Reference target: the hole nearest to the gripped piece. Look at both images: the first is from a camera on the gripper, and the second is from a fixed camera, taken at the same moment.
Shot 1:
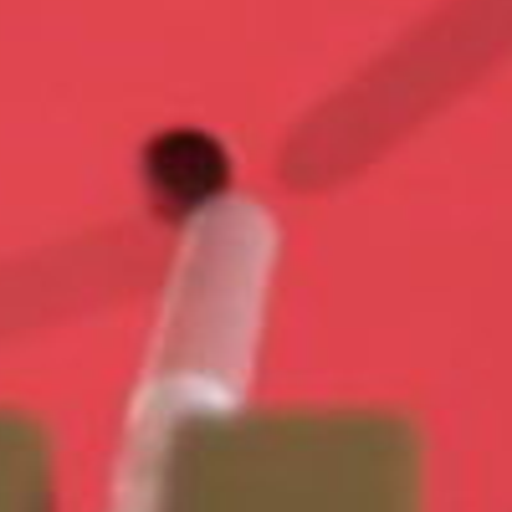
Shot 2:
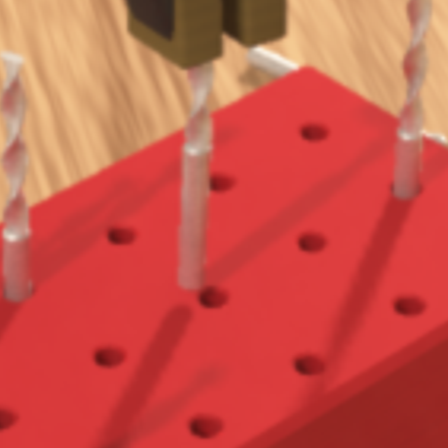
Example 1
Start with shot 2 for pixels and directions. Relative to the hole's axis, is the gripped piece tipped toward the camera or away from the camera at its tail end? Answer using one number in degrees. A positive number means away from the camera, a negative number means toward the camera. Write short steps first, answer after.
If it were straight, the gripped piece would be seen about 52° from end-on
It's seen about 53° from end-on
Its tail end leans 53 - 52 = 1° away from the camera, so its leading end points toward the camera
Answer: +1
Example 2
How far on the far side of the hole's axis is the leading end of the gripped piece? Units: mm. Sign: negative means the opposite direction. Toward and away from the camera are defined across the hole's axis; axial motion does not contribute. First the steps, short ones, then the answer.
Shot 2: leading end at (191, 283), hole at (212, 297)
Shot 1: leading end at (232, 234), hole at (185, 173)
Let g be the gap along the axis, d the offset away from shot 2's camera, and s the offset to the right in shot 2
s ≈ -3.2 mm
In shot 2 it looks 1.9 mm out along the axis: 0.78 g + 0.62 d = 1.9
In shot 1 it looks 2.2 mm out along the axis: 0.27 g + 0.91 d - 0.31 s = 2.2
Solving: g = 1.8 mm, d = 0.8 mm
Answer: +0.8
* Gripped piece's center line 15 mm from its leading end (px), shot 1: (205, 340)
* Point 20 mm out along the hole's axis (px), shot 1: (153, 306)
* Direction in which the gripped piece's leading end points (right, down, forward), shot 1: [0.00, -0.24, 0.97]
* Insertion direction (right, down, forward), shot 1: [-0.02, -0.23, 0.97]
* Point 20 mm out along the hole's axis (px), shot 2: (215, 188)
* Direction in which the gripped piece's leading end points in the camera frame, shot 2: [-0.03, 0.80, 0.59]
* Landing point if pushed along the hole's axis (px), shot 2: (191, 293)
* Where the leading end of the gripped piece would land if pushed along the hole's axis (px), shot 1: (234, 223)
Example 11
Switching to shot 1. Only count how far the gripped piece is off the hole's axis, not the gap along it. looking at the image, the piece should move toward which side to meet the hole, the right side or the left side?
the left side
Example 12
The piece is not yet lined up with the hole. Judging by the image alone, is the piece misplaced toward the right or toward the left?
Toward the right
